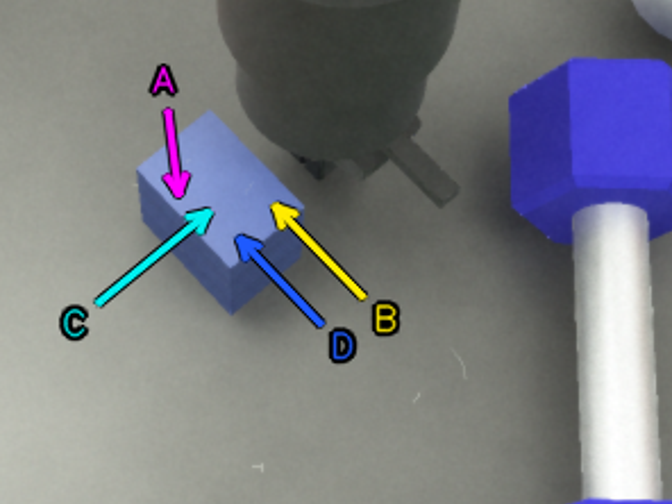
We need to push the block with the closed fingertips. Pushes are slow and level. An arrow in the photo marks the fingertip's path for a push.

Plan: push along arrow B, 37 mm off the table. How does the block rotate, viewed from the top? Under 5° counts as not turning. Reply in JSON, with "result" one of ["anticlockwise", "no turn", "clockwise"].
{"result": "anticlockwise"}
